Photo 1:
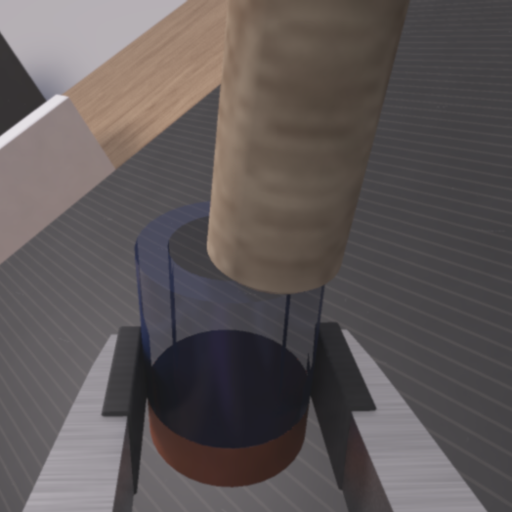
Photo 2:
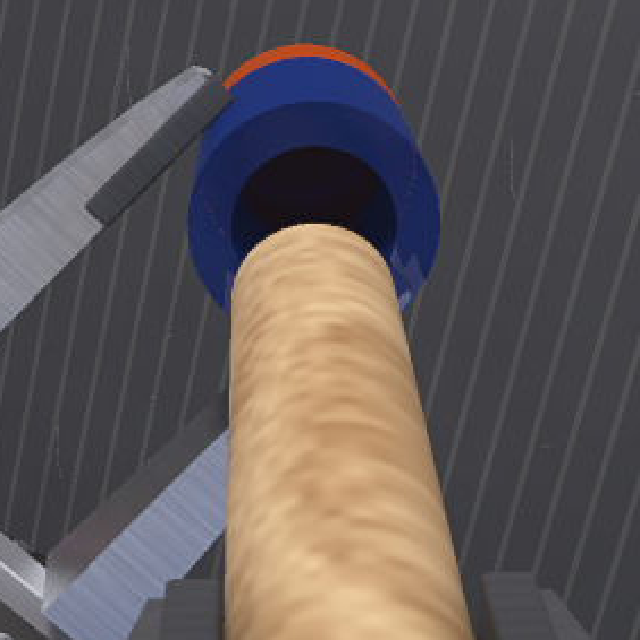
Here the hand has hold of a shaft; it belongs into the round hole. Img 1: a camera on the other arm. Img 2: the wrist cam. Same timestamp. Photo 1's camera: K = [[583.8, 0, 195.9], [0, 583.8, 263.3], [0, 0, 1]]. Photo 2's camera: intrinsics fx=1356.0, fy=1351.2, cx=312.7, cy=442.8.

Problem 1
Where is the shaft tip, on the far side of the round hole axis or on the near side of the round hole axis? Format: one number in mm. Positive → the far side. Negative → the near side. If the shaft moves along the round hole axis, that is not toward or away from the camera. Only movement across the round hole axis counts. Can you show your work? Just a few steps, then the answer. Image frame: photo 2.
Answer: Photo 2: leading end at [312, 294], round hole at [314, 228]
Photo 1: leading end at [272, 258], round hole at [230, 244]
Let g be the gap along the axis, d the offset away from photo 2's camera, and s the offset to the right in photo 2
s ≈ -1.4 mm
In photo 2 it looks 9.9 mm out along the axis: 0.29 g + 0.96 d + 0.01 s = 9.9
In photo 1 it looks -2.5 mm out along the axis: 0.85 g - 0.28 d + 0.44 s = -2.5
Solving: g = 1.1 mm, d = 10.0 mm
Answer: 10.0
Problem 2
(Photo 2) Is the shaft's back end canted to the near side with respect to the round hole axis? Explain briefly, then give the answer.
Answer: If it were straight, the shaft would be seen about 19° from end-on
It's seen about 25° from end-on
Its back end leans 25 - 19 = 6° to the far side, so its leading end points to the near side
Answer: No
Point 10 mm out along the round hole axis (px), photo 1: [231, 199]
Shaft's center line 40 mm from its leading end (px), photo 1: [310, 37]
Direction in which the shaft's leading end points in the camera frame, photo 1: [-0.06, 0.80, 0.60]
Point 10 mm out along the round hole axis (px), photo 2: [316, 248]
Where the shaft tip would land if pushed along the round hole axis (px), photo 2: [312, 292]
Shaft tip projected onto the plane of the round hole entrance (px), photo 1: [272, 263]
